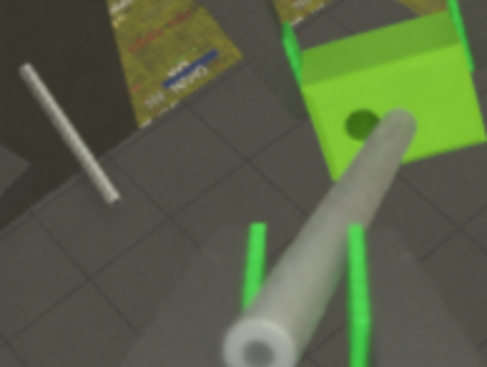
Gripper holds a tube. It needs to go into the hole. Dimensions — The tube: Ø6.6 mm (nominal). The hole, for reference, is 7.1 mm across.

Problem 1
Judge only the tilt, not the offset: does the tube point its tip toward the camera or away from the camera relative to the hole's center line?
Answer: away

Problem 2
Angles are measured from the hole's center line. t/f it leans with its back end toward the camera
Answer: true

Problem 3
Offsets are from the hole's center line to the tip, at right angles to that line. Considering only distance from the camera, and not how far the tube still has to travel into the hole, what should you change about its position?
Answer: Move it farther from the camera
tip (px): [398, 126]
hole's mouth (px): [362, 126]
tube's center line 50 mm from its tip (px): [351, 202]
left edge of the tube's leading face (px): [381, 128]
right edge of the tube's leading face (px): [416, 124]
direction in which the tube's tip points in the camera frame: [0.23, -0.38, 0.89]
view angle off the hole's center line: 25°
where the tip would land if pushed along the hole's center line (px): [394, 99]
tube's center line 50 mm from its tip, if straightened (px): [425, 278]
